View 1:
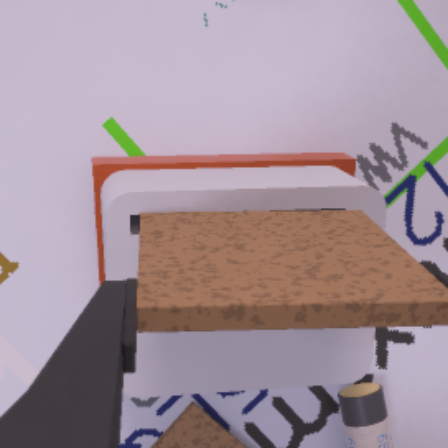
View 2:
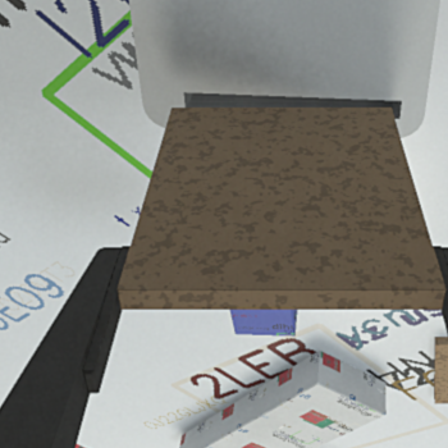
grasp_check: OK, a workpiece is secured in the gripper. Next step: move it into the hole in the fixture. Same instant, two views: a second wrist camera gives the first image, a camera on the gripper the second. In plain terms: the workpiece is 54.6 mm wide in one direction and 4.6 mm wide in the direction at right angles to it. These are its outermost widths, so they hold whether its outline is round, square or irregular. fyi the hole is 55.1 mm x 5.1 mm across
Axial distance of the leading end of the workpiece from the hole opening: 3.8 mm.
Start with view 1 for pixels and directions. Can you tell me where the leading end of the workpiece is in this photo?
(251, 220)
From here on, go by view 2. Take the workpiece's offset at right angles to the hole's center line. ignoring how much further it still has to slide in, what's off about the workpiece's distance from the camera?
it's too far
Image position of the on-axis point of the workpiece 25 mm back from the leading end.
(281, 166)
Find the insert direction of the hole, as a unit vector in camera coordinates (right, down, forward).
[0.09, -0.58, 0.81]
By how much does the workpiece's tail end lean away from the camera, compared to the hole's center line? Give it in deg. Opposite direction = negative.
-1
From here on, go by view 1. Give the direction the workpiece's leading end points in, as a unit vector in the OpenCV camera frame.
[-0.08, -0.42, 0.90]
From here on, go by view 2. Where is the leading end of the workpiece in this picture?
(281, 115)
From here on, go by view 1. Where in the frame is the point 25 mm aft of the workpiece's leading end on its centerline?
(265, 247)
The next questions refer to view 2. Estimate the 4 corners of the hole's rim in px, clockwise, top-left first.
(183, 92), (402, 100), (399, 119), (185, 110)
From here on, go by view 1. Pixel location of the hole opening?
(239, 221)
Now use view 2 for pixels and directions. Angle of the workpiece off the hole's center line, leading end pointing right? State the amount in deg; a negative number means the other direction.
-5
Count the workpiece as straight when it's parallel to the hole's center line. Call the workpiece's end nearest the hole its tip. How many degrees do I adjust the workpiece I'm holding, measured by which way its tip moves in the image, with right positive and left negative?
5°
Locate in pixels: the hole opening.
(291, 105)
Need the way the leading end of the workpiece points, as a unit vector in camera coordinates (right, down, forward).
[0.00, -0.58, 0.81]
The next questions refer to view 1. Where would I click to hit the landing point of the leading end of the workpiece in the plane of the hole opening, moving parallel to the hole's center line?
(248, 216)
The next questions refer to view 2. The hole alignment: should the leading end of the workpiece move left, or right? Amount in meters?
0.002 m right
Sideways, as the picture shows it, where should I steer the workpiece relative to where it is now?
Further right
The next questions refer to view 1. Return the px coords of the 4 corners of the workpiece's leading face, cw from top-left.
(140, 212), (360, 209), (359, 228), (141, 230)
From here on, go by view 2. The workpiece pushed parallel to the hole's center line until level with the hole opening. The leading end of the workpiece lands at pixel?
(282, 109)
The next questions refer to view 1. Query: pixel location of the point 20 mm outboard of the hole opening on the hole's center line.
(256, 241)
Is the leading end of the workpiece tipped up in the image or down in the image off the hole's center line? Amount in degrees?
0°
